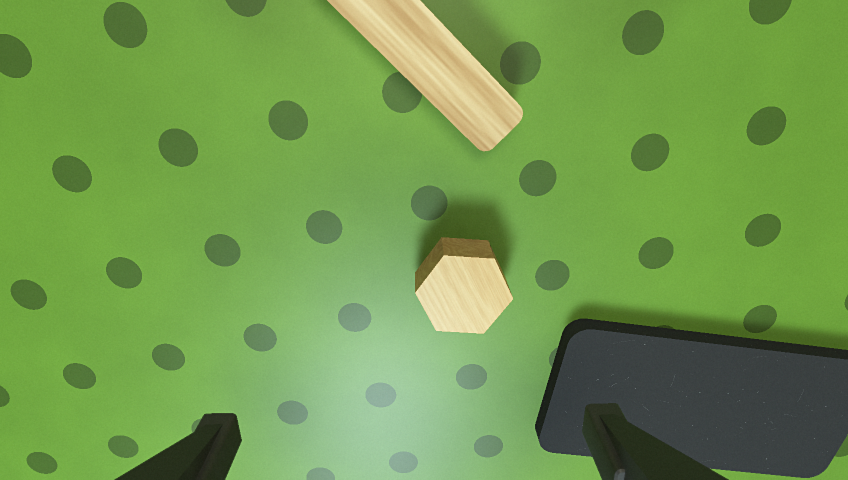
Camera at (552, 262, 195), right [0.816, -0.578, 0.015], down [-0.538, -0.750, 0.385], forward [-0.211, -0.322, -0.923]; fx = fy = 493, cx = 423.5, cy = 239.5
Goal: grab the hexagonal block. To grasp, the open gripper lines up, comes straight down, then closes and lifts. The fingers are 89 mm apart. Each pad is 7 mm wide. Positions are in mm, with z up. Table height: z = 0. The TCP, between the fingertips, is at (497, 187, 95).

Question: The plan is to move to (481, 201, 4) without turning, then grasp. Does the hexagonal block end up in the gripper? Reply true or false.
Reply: false
